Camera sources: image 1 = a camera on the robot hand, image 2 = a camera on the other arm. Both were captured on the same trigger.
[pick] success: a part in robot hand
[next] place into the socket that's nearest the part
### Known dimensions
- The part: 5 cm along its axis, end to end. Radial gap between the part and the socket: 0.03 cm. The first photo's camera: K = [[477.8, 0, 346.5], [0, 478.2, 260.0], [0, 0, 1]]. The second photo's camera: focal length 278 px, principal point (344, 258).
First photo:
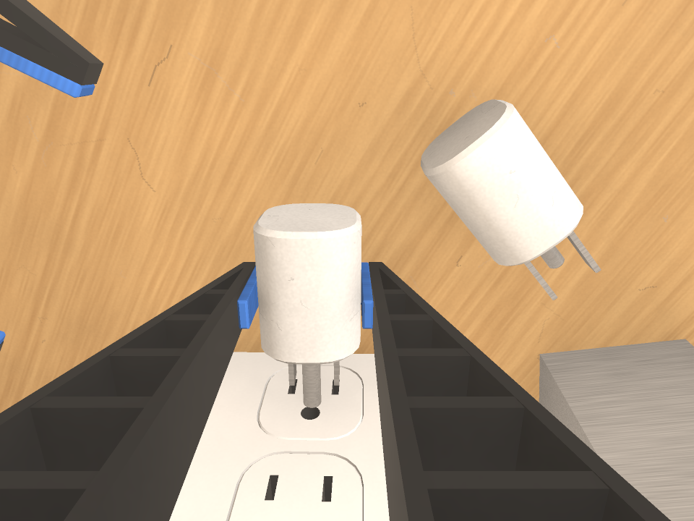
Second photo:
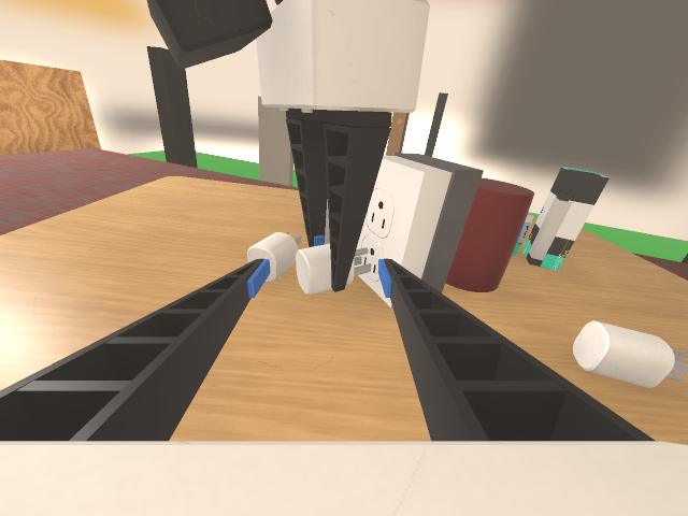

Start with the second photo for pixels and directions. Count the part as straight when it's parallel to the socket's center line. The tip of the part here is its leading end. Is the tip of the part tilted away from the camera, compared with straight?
No
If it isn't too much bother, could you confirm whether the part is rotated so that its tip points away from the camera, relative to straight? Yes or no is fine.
No
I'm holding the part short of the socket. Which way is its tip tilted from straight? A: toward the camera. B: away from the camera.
A
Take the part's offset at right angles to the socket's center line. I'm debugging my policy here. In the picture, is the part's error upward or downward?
Upward
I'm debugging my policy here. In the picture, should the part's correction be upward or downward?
Downward
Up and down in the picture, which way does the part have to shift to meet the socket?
Down
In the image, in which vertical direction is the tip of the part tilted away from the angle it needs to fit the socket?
Up
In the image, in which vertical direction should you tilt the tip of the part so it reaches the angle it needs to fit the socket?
Down
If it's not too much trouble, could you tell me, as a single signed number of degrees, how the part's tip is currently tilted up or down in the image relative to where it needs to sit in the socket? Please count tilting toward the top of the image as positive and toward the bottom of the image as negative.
+4°
